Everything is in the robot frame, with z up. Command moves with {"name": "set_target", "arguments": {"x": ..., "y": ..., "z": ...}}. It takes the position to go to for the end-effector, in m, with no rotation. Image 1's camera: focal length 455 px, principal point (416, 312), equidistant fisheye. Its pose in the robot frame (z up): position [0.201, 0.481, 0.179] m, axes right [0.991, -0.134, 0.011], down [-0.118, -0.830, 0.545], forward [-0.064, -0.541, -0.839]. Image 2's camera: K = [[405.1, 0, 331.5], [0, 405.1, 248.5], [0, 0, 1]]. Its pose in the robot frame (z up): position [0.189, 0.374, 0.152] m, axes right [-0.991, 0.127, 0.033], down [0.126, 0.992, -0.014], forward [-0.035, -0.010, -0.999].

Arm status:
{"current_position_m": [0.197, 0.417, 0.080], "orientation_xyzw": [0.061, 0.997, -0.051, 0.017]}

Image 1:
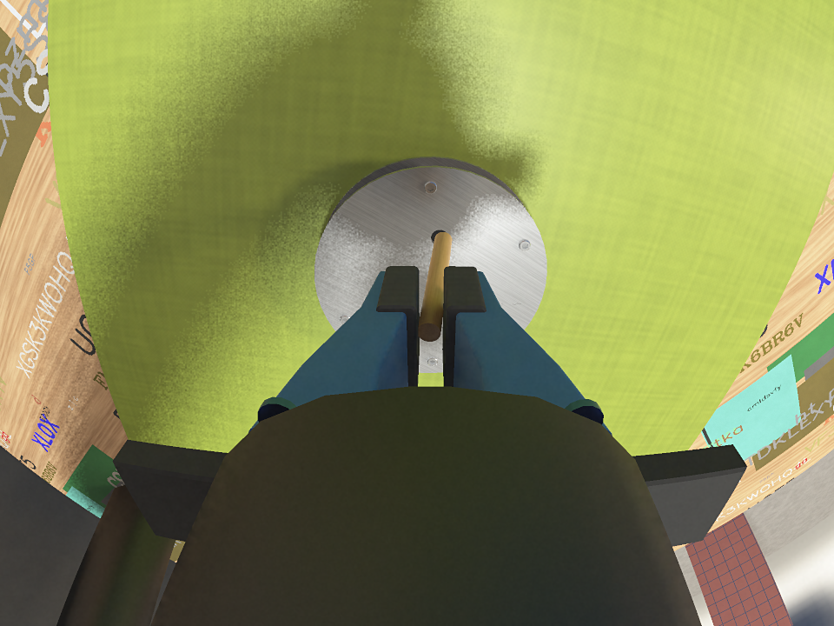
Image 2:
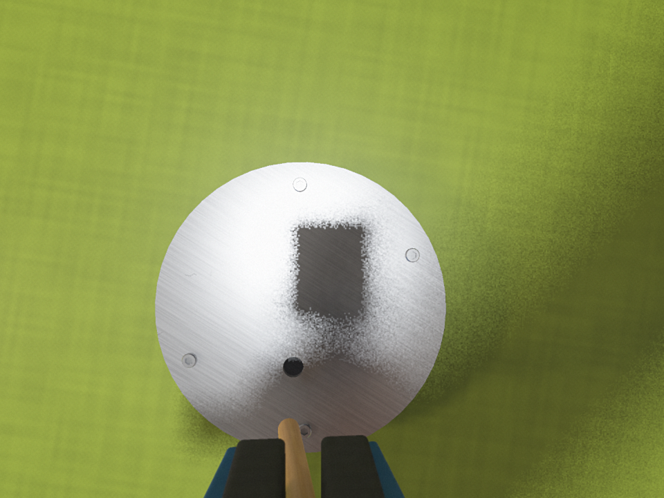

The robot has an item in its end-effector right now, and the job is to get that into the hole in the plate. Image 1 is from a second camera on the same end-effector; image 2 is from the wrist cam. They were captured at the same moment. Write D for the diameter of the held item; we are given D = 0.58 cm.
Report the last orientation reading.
[0.061, 0.997, -0.051, 0.017]
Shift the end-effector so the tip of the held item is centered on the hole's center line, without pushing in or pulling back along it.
{"name": "set_target", "arguments": {"x": 0.196, "y": 0.407, "z": 0.080}}
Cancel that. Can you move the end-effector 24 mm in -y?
{"name": "set_target", "arguments": {"x": 0.197, "y": 0.393, "z": 0.080}}
